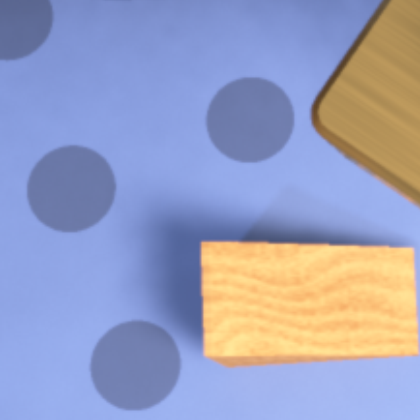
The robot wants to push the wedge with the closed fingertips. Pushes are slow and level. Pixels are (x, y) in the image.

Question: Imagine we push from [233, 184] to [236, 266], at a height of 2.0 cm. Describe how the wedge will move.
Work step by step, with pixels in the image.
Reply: In the image, it goes mostly down.
The center of mass is at [289, 304]. Projected to the push's height, it's at [284, 300].
The push's line passes left of the center of mass.
Pushing down, left of the center of mass, turns it counterclockwise.
Answer: It slides, and turns counterclockwise by about 15° (seen from above).
